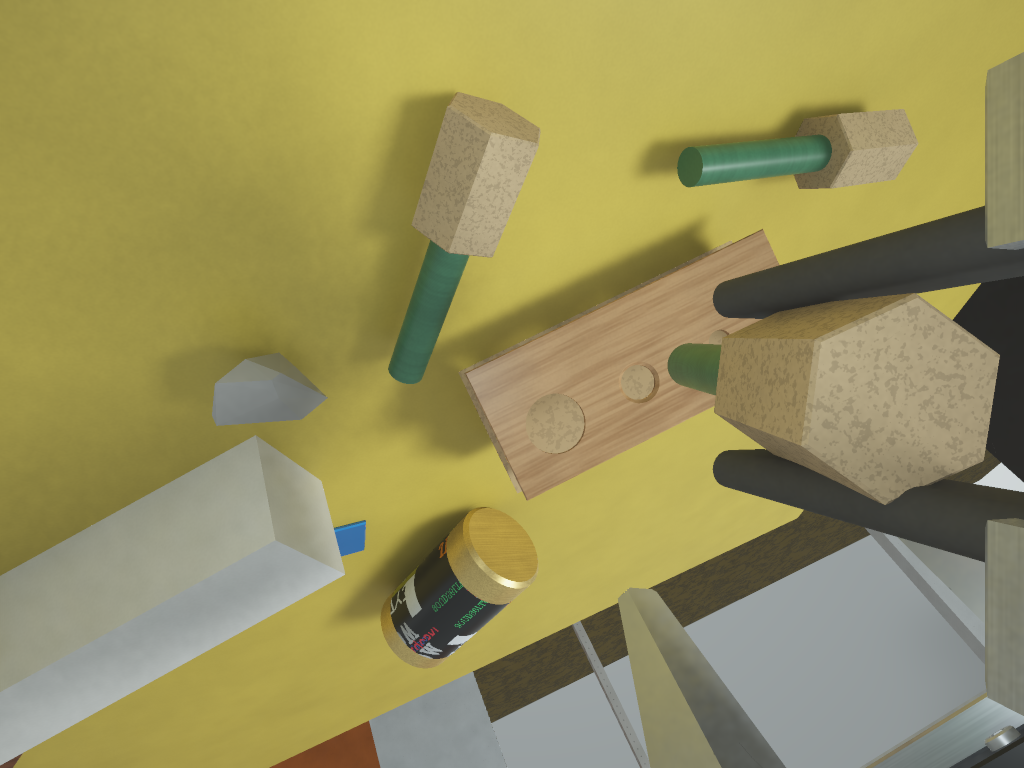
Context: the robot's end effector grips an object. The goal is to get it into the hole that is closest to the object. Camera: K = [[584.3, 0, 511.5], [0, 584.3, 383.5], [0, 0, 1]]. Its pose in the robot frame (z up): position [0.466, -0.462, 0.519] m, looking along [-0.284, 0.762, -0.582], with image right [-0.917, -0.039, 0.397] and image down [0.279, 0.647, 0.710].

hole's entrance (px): [639, 382]
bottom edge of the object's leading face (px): [689, 386]
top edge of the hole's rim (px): [638, 364]
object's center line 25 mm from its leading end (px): [725, 371]
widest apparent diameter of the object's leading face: 44 px
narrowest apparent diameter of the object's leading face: 43 px
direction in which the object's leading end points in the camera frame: [0.00, -0.08, 1.00]
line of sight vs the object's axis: 17°
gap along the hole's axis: 41.7 mm
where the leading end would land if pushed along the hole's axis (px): [638, 369]

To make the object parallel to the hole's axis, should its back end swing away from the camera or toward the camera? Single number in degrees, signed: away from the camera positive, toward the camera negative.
5

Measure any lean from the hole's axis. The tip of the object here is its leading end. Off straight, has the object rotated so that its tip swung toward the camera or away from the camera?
Away from the camera

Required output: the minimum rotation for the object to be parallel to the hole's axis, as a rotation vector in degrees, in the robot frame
[3, -3, -5]

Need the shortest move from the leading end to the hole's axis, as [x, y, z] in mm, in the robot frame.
[1.0, 2.7, 3.0]

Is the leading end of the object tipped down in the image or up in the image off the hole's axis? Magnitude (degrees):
up, 5°

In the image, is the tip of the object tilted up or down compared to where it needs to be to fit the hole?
up

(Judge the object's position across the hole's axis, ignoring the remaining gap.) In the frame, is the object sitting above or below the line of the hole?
Above

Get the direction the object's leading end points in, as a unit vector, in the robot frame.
[-0.30, 0.70, -0.64]
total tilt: 7°
